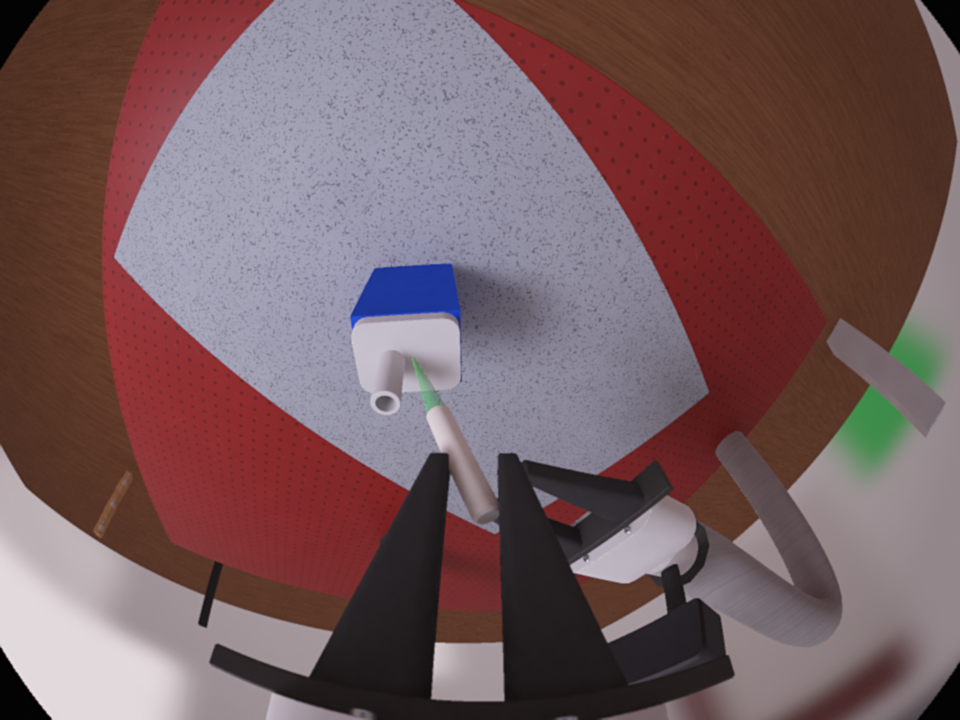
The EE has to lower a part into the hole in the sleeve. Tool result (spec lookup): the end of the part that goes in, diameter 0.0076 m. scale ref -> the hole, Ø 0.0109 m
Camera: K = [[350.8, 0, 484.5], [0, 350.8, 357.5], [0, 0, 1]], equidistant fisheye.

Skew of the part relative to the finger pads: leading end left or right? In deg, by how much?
23 deg left
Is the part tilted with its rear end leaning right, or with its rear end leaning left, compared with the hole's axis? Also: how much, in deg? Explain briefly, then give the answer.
Leading end at (413, 358)
50 mm back along its center line: (450, 438)
If it were straight, that would be at (409, 437)
The difference has a component of 41.5 px right
At about 2.93 px/mm, that's 41.5 / 2.93 = 14.2 mm
Its rear end leans asin(14.2 / 50) = 16° that way, so its leading end points left
So: 16 deg right
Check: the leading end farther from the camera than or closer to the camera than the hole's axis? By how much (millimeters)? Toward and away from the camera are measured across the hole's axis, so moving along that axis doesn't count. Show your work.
Leading end at (413, 358), hole at (385, 403)
Gap along the axis ≈ 5.3 mm
Pushed straight in, it lands at (414, 352)
Its miss has a component of 54.2 px closer to the camera
Scale that way ≈ 1.69 px/mm
Offset = 54.2 / 1.69 = 32.1 mm
So: 32.1 mm closer
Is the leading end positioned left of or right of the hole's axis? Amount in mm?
10.9 mm right
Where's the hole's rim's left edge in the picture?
(375, 402)
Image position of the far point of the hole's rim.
(384, 411)
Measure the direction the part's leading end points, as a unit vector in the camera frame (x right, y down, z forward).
[-0.40, -0.55, 0.73]
